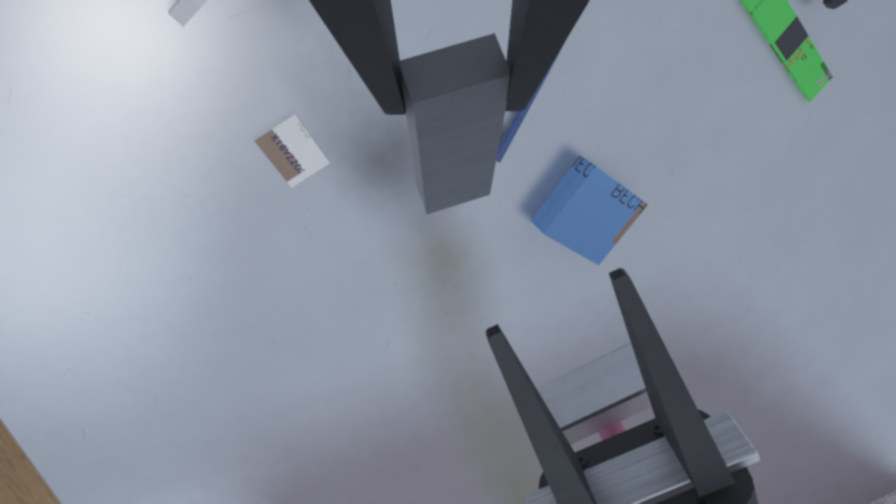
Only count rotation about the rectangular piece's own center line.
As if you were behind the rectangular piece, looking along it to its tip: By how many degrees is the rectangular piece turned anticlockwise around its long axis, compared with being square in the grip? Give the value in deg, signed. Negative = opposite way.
17
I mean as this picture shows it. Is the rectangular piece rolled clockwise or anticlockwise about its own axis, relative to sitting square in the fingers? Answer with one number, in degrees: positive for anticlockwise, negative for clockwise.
17
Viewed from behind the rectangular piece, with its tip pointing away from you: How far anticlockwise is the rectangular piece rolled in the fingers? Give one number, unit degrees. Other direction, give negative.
17
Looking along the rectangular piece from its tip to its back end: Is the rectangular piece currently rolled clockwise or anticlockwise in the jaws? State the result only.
clockwise
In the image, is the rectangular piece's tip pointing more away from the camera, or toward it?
away
